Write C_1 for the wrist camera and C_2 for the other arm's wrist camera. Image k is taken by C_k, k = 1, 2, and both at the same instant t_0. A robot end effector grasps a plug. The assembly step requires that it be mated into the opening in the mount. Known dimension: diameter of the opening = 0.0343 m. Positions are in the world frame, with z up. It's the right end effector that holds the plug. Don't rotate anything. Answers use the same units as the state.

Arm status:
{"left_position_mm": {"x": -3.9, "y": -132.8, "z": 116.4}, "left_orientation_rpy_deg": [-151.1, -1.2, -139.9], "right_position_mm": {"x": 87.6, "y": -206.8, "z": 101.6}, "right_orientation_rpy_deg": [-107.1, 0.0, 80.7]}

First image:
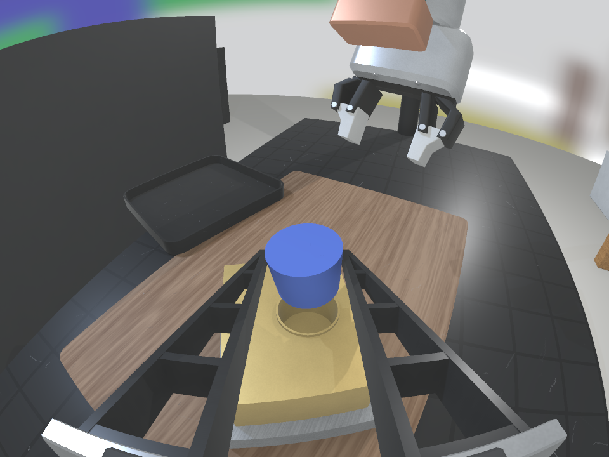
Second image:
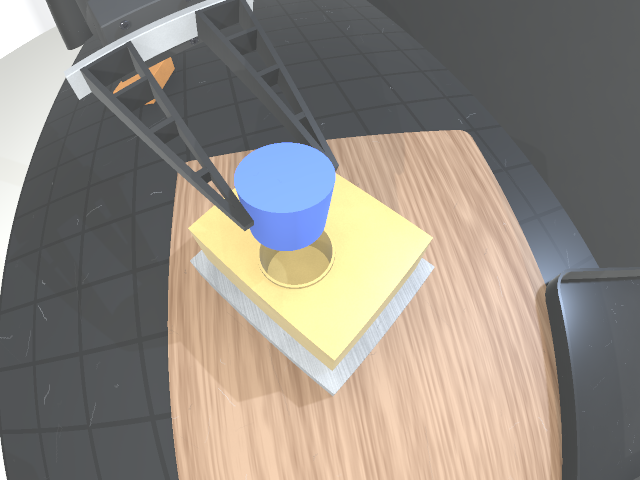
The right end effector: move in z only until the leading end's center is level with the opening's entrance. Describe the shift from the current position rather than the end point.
{"x": 0.0, "y": 0.0, "z": -23.8}

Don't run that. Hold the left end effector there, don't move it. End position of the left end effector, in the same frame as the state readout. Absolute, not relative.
{"x": -3.9, "y": -132.8, "z": 116.4}
